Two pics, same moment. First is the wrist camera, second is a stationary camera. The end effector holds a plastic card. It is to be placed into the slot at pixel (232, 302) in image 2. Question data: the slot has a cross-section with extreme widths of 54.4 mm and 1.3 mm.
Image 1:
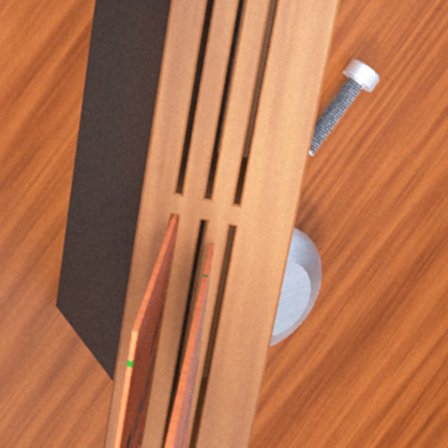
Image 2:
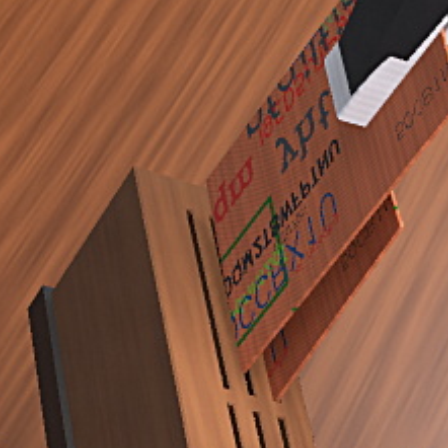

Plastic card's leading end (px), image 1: (195, 366)
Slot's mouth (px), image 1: (183, 340)
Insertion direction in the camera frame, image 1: [0.04, -0.29, 0.96]
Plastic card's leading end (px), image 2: (224, 274)
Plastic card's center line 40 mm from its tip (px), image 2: (318, 153)
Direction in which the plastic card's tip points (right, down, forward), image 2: [-0.51, 0.67, 0.53]
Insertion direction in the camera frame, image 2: [-0.50, 0.73, 0.46]
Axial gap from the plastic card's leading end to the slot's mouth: 4.3 mm
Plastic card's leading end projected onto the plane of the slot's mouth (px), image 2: (215, 288)
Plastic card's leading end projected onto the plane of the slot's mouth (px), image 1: (197, 357)
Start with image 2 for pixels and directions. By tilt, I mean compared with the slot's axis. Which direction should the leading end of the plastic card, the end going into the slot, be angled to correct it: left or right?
right
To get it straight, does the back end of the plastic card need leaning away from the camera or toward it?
Away from the camera
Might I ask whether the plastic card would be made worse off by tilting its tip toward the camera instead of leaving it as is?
No
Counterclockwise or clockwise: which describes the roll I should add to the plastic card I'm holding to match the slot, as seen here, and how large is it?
Clockwise, 2.3°.
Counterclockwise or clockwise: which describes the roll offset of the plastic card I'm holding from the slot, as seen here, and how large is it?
Counterclockwise, 2.3°.
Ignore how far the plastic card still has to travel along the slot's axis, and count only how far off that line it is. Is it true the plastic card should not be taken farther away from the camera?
Yes
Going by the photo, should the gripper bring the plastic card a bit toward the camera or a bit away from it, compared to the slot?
A bit toward the camera, 0.9 mm.
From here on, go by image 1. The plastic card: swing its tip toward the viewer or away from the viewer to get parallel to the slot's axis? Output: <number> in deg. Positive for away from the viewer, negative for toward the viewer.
-5.4
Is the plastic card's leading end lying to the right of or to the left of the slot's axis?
Right
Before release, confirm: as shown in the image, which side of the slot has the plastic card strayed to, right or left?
Right
